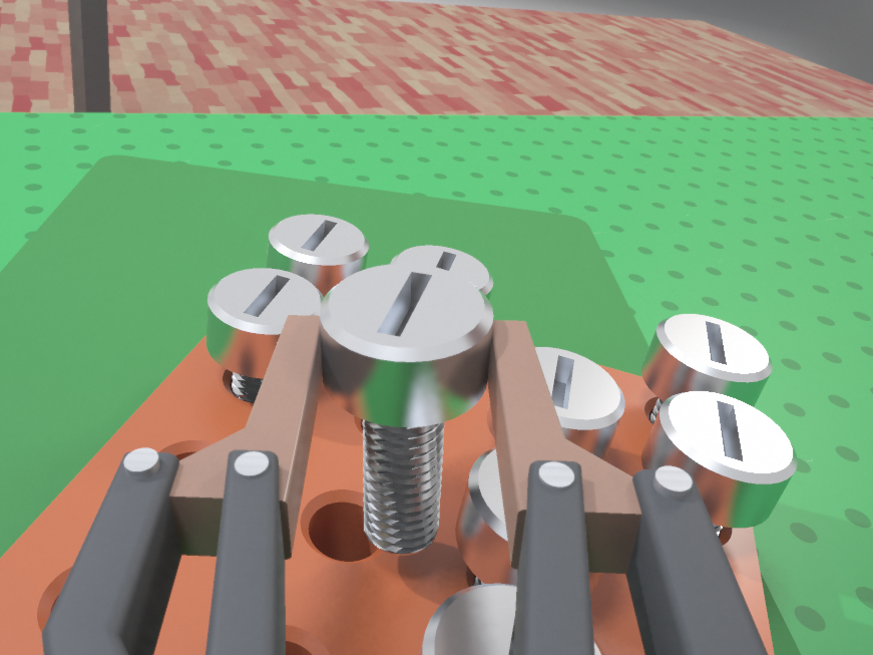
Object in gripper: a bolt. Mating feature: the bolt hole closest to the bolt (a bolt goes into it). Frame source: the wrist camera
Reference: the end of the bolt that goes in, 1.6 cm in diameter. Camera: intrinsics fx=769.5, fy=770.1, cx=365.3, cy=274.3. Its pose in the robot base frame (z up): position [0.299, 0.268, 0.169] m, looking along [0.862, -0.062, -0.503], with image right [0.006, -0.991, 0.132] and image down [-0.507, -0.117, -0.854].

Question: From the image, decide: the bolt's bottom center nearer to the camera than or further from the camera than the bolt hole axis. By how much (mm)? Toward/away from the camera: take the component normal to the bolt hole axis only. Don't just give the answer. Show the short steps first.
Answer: Bottom at x=401, y=527, bolt hole at x=346, y=524
Gap along the axis ≈ 8.9 mm
Pushed straight in, it lands at x=394, y=555
Its miss has a component of 19.5 px nearer to the camera
Scale that way ≈ 3.6 px/mm
Offset = 19.5 / 3.6 = 5.4 mm
Answer: 5.4 mm nearer
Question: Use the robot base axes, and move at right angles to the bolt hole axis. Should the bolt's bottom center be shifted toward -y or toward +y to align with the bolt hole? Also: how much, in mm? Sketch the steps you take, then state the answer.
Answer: Move to the right ≈ -11.7 mm, along [-0.16, -0.99, 0.00]
Move further from the camera ≈ 5.4 mm, along [0.99, -0.16, 0.00]
y: -11.7 × -0.99 + 5.4 × -0.16 = 10.7 mm
Answer: 10.7 mm +y
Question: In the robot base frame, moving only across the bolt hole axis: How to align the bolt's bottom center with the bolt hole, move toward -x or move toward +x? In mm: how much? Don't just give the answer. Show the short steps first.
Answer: Move to the right ≈ -11.7 mm, along [-0.16, -0.99, 0.00]
Move further from the camera ≈ 5.4 mm, along [0.99, -0.16, 0.00]
x: -11.7 × -0.16 + 5.4 × 0.99 = 7.2 mm
Answer: 7.2 mm +x
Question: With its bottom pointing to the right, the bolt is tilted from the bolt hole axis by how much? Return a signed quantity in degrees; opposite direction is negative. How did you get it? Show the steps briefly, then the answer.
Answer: Bottom at x=401, y=527
50 mm back along its center line: x=405, y=331
If it were straight, that would be at x=444, y=334
The difference has a component of 39.0 px to the left
At about 5.62 px/mm, that's 39.0 / 5.62 = 6.9 mm
Its top leans asin(6.9 / 50) = 8° that way, so its bottom points to the right
Answer: 8
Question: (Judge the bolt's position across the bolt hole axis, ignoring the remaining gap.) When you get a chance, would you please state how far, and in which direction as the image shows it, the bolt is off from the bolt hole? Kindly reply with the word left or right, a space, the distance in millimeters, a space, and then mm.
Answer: right 11.7 mm
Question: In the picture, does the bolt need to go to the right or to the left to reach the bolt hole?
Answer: It needs to go to the left.
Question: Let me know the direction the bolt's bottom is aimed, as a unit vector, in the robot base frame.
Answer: [0.00, -0.14, -0.99]
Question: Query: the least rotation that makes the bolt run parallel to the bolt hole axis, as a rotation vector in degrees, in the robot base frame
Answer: [8, 0, 0]
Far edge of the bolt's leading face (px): x=405, y=501
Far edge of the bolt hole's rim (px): x=353, y=497
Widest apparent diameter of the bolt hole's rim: 75 px
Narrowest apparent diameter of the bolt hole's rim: 58 px
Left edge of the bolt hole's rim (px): x=310, y=516
